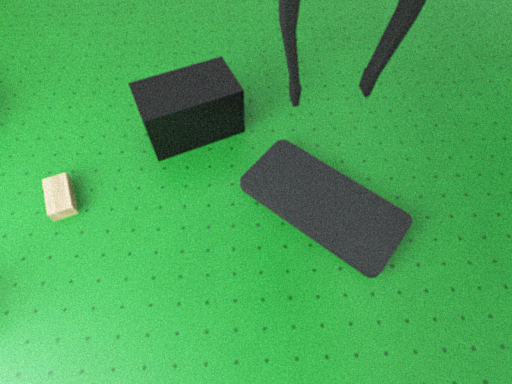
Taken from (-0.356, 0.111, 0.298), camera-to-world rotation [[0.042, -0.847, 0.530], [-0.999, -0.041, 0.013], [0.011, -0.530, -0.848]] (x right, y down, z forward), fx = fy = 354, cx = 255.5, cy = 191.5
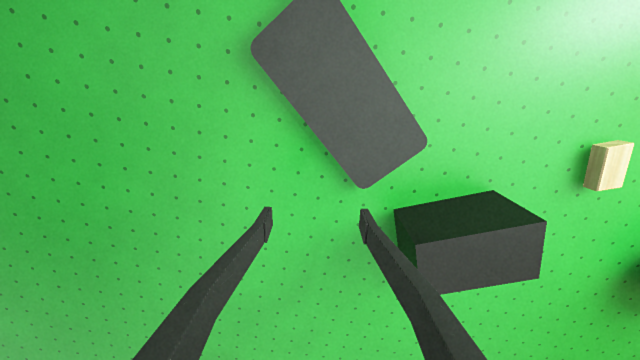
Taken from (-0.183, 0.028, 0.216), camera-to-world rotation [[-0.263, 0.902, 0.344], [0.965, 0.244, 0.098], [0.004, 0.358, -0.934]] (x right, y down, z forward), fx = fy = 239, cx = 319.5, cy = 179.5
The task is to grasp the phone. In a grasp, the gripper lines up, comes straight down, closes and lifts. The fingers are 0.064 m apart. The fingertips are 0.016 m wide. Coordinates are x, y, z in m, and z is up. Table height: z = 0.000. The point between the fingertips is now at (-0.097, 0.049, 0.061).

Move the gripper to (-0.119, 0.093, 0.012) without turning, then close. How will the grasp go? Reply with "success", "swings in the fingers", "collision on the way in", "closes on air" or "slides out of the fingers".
closes on air

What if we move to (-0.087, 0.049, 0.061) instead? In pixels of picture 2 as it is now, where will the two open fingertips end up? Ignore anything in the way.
(270, 226) and (355, 228)
